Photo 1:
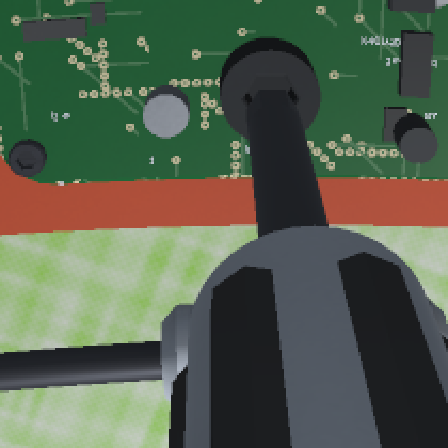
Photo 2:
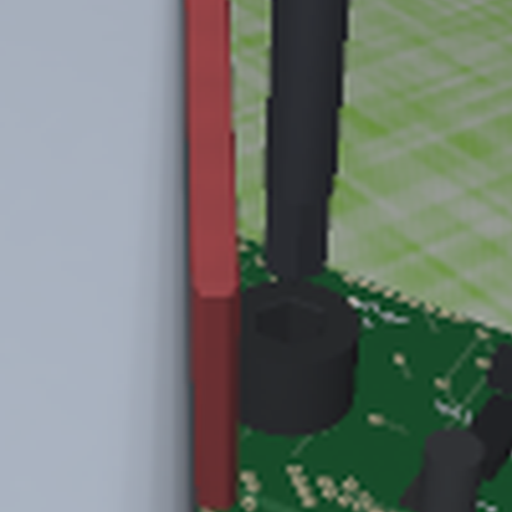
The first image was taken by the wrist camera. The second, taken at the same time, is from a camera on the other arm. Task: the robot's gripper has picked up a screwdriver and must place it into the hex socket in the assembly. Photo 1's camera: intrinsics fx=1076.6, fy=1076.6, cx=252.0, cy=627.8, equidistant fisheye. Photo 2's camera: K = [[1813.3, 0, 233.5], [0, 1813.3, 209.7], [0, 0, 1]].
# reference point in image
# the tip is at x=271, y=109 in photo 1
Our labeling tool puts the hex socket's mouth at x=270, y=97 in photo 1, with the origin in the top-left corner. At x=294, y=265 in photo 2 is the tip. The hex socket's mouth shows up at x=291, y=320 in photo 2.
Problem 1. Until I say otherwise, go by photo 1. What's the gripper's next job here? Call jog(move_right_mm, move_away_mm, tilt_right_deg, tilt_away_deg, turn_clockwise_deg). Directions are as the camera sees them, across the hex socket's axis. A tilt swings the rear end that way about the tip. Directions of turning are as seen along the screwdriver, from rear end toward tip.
jog(0.1, 0.1, 0, 0, 0)
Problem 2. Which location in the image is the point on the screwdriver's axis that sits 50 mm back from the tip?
x=295, y=242
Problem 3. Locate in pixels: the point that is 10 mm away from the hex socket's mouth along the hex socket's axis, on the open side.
x=273, y=115
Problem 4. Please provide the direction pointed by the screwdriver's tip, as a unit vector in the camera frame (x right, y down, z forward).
[-0.03, -0.69, 0.73]
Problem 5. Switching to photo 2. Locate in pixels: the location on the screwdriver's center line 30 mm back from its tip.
x=310, y=10
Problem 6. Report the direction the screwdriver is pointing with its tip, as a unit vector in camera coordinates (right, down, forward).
[-0.03, 0.83, 0.56]
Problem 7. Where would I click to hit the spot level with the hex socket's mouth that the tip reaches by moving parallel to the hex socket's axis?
x=290, y=319
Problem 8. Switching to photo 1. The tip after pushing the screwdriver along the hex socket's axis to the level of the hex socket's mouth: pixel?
x=269, y=97
